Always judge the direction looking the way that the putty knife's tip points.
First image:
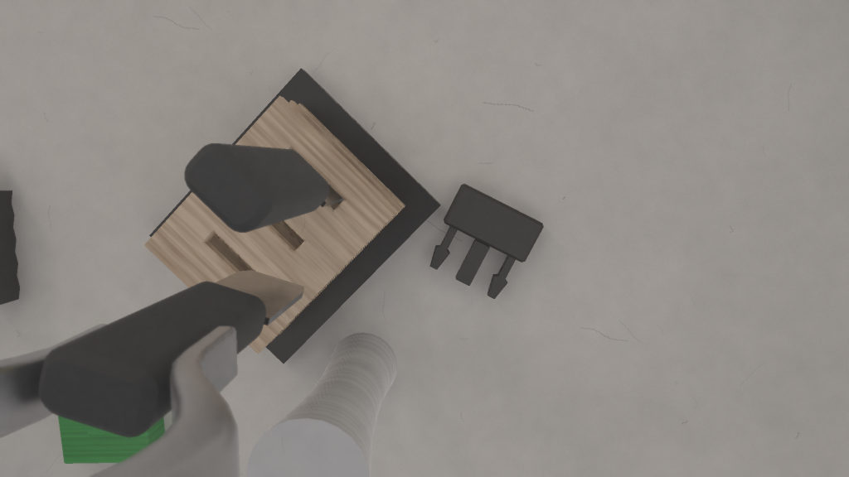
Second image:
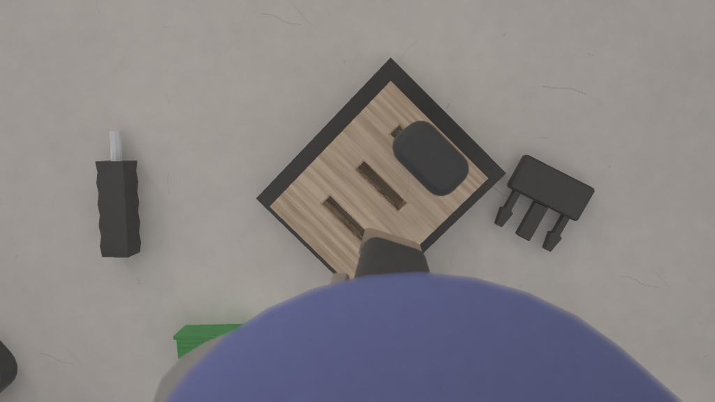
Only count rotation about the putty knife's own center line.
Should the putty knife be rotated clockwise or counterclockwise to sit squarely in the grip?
counterclockwise
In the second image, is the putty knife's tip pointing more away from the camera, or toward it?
away
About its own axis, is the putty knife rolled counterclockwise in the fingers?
no
